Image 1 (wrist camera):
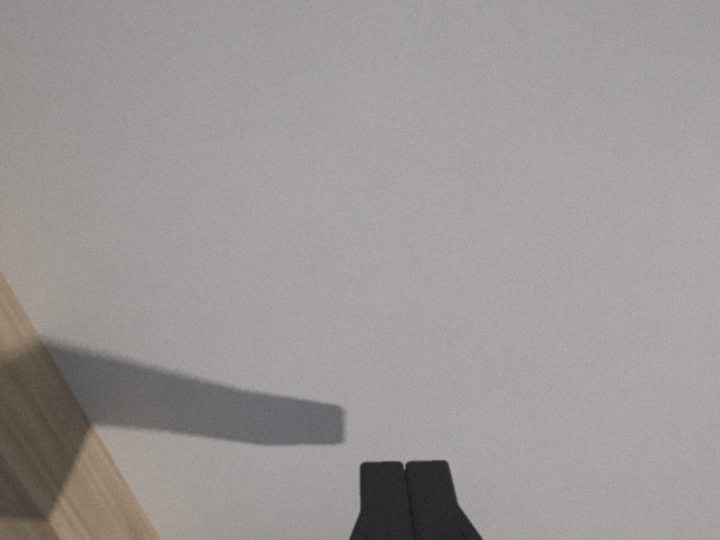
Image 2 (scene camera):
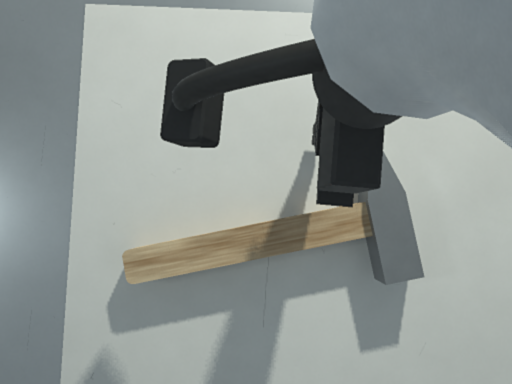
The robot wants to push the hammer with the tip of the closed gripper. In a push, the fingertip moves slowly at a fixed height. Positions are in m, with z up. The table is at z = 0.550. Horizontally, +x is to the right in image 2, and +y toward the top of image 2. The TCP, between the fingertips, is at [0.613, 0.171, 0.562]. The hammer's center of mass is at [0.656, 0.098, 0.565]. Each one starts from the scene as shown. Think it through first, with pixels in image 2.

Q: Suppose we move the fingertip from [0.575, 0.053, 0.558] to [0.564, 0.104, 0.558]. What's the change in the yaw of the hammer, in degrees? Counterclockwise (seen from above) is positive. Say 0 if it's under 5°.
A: Center of mass: [371, 222]
Path: [272, 275] to [260, 214]
Looking along the push, its line passes 0.089 m left of the center of mass.
Pushing on the left turns it clockwise.
Answer: -25

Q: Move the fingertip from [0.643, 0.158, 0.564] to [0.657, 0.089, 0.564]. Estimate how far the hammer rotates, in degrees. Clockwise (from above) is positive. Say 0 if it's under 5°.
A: Center of mass: [371, 222]
Path: [355, 150] to [372, 233]
Looking along the push, its line passes 0.001 m right of the center of mass.
That leaves almost no lever to turn it.
Answer: 0

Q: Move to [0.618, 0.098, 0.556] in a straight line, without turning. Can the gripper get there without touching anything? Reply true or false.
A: Path of the gripper's tip: [318, 135] to [324, 221]
Height above the table: 0.012 m to 0.006 m
After 0.051 m, a finger hits the hammer at [331, 209].
Answer: false

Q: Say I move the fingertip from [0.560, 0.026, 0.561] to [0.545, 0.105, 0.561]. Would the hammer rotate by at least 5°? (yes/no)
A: Center of mass: [371, 222]
Path: [255, 309] to [236, 213]
Looking along the push, its line passes 0.108 m left of the center of mass.
Pushing on the left turns it clockwise.
Answer: yes

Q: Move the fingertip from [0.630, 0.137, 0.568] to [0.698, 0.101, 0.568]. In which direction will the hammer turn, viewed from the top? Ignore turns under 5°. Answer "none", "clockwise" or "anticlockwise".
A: Center of mass: [371, 222]
Path: [339, 174] to [423, 218]
Looking along the push, its line passes 0.022 m left of the center of mass.
Pushing on the left turns it clockwise.
Answer: clockwise
